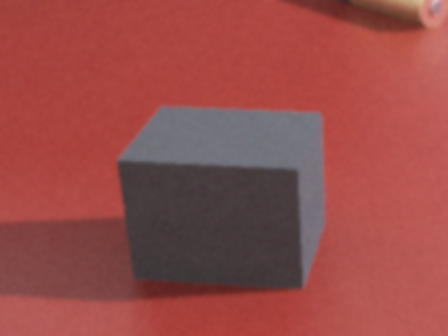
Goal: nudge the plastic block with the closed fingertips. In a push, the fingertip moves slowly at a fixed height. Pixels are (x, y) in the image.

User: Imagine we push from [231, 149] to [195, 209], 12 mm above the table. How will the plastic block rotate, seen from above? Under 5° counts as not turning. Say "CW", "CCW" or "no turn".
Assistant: CCW

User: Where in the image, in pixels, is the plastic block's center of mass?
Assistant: [229, 194]

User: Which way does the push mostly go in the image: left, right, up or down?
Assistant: down
